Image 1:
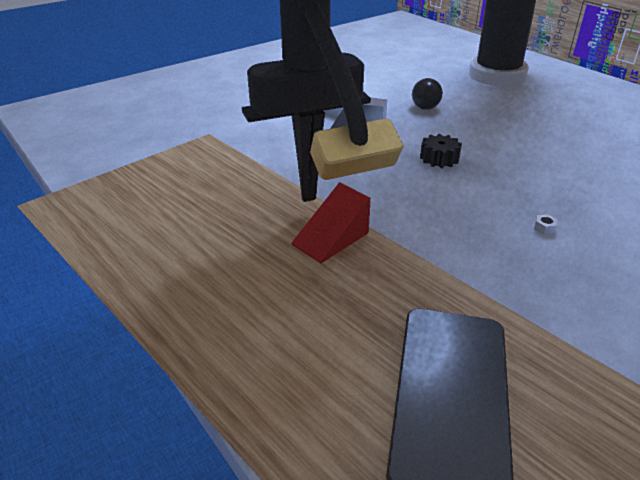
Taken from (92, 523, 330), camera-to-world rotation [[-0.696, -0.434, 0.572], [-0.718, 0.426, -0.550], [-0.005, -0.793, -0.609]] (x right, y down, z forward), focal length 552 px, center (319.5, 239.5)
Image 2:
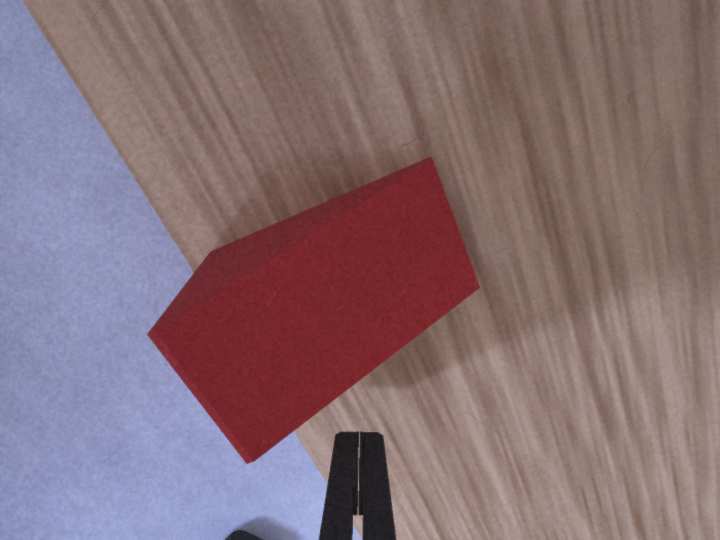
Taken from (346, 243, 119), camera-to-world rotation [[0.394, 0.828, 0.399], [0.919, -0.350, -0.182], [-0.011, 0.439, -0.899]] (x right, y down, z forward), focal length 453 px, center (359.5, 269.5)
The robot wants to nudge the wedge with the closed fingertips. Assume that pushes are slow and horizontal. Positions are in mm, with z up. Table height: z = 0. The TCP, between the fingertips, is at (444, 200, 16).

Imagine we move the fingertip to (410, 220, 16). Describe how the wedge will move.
It slides, and turns counterclockwise by about 15° (seen from above).
